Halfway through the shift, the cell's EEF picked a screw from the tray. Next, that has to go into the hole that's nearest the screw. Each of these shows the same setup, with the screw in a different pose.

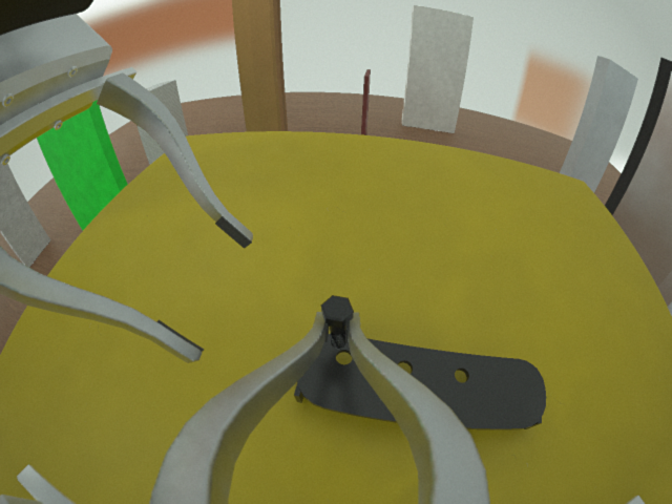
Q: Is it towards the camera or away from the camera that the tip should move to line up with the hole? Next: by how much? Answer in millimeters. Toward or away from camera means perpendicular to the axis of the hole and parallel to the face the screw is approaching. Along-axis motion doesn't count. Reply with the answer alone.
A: Towards, 4 mm
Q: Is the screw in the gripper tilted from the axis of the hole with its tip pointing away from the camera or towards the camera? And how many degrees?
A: Towards, 0.4°
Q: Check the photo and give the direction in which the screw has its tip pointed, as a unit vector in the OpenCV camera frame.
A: [0.03, 0.70, 0.71]

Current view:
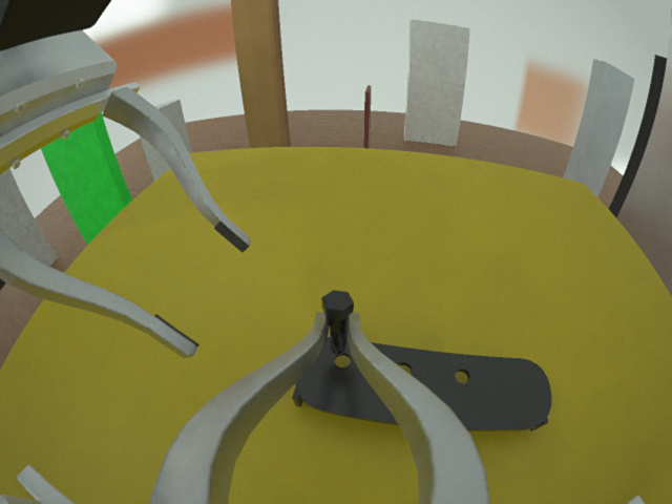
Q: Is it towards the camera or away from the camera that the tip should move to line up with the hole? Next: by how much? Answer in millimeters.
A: 0 mm
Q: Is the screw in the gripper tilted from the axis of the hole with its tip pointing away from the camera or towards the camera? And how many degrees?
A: Towards, 11.1°
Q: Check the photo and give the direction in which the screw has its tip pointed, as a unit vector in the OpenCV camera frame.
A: [0.02, 0.86, 0.52]

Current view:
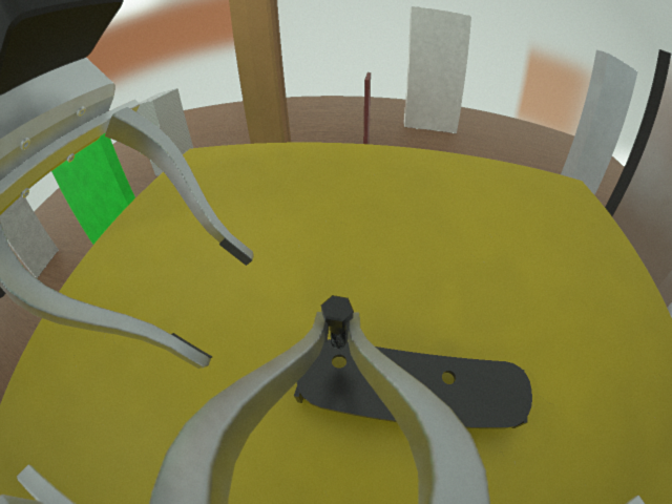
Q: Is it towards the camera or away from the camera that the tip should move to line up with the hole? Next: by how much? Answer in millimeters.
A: 0 mm
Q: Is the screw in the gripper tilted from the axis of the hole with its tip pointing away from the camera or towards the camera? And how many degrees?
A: 0.0°
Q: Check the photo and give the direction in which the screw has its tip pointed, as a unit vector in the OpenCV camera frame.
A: [0.03, 0.70, 0.71]

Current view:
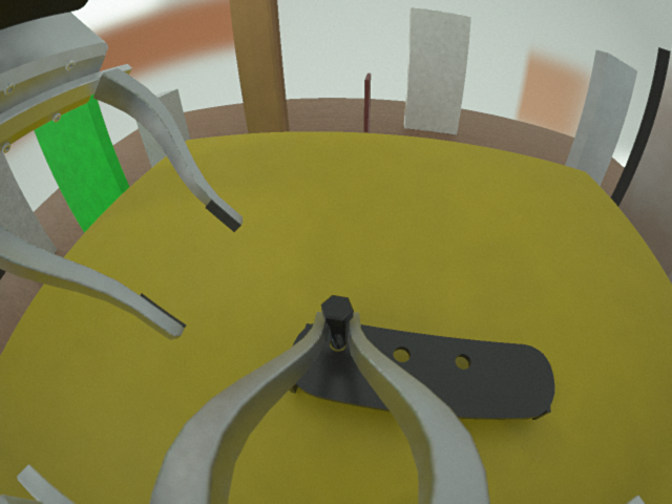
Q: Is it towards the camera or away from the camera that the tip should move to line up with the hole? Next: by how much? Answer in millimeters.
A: 0 mm
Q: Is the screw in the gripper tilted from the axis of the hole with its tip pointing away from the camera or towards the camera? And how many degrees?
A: Towards, 0.2°
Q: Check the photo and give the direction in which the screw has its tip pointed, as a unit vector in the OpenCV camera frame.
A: [0.03, 0.71, 0.70]

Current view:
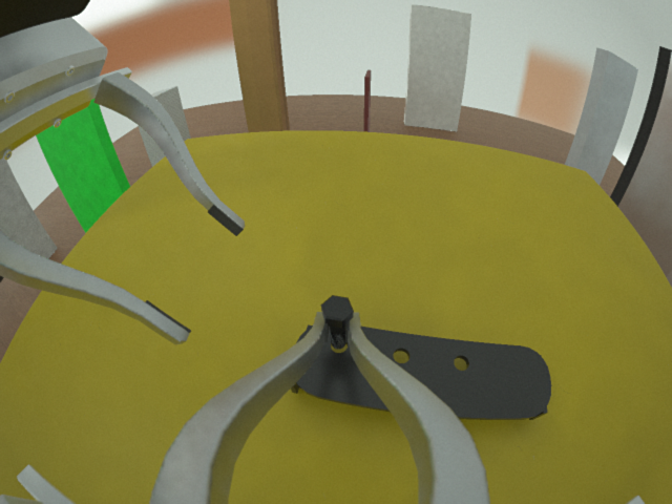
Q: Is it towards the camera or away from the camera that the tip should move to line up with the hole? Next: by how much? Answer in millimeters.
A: 0 mm
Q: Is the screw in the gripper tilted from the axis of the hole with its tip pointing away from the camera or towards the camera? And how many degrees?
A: Towards, 0.3°
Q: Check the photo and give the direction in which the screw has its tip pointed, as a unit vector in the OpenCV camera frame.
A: [0.03, 0.71, 0.71]

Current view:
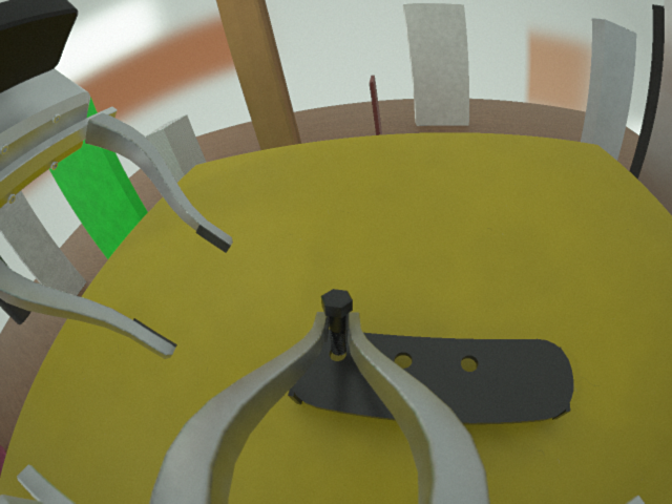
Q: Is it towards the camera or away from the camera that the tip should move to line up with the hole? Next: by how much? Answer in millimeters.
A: Away, 1 mm
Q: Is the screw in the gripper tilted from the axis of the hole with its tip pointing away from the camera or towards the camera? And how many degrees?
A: Towards, 12.9°
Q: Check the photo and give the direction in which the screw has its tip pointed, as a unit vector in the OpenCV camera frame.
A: [0.04, 0.89, 0.46]
